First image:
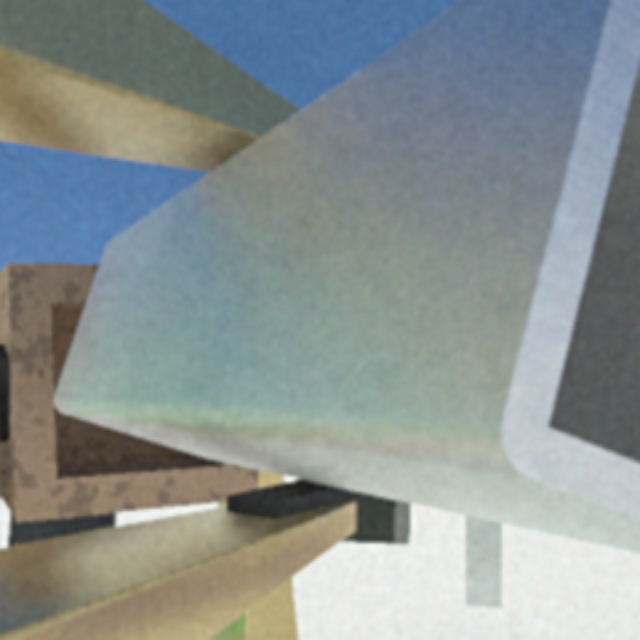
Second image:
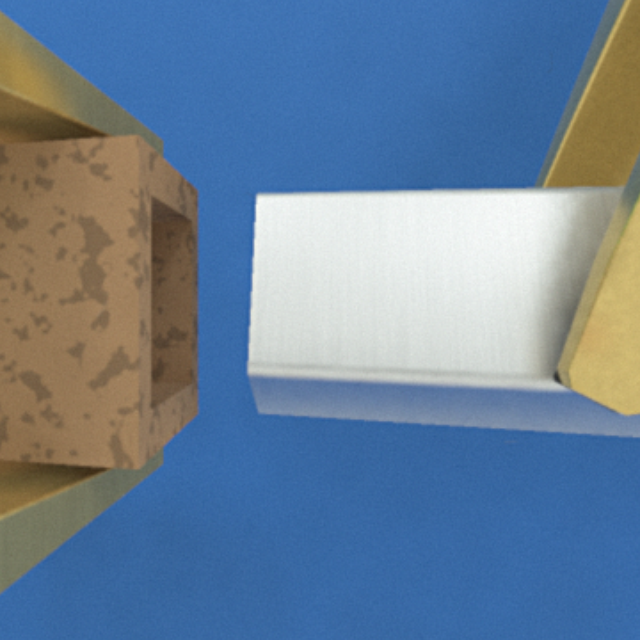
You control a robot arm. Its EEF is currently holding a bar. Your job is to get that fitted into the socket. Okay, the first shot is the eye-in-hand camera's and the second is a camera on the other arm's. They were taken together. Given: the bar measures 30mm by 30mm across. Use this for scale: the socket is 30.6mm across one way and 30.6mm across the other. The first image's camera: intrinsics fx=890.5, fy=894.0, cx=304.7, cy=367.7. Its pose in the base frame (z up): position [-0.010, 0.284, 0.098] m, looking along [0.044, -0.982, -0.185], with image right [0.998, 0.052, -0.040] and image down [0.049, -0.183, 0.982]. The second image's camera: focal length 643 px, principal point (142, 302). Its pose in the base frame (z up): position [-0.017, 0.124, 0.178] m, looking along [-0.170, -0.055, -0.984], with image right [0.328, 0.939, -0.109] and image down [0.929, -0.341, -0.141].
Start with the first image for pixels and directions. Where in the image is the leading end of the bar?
(166, 350)
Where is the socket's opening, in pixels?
(140, 387)
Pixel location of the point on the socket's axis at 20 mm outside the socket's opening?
(169, 390)
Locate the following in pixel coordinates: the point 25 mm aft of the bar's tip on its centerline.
(215, 343)
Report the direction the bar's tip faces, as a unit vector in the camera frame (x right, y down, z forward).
[-0.42, 0.02, 0.91]
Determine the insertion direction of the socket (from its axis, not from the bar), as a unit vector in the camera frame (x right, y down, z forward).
[-0.40, 0.00, 0.92]
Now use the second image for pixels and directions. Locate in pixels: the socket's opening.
(174, 302)
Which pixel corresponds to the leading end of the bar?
(258, 310)
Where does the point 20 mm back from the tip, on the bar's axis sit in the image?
(383, 313)
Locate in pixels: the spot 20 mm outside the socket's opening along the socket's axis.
(299, 302)
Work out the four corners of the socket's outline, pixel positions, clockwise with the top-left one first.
(151, 194), (192, 220), (192, 383), (151, 409)
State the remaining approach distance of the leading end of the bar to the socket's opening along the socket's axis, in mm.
13.1 mm
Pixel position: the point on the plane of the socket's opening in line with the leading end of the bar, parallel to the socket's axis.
(182, 310)
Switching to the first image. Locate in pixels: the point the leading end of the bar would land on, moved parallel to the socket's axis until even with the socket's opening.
(147, 351)
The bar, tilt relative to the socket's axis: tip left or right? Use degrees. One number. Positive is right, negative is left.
-1
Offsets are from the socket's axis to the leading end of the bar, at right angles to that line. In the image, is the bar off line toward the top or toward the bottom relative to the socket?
Toward the top
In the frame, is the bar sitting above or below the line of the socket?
Above
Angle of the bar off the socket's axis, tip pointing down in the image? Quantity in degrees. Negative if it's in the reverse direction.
1
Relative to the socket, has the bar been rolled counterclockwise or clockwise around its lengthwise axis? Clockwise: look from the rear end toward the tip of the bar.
Clockwise
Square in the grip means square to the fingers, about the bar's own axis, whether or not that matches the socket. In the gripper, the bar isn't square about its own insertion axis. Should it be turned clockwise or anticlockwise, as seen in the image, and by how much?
anticlockwise, 21°
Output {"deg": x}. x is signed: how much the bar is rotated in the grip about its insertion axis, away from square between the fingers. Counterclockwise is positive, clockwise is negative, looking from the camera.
{"deg": -21}
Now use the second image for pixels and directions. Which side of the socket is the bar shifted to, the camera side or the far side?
The far side, 6.4 mm.
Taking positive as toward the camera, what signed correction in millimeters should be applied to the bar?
+6.4 mm
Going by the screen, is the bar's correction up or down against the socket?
The correction is up on the screen.
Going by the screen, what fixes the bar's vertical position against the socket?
Bring it higher
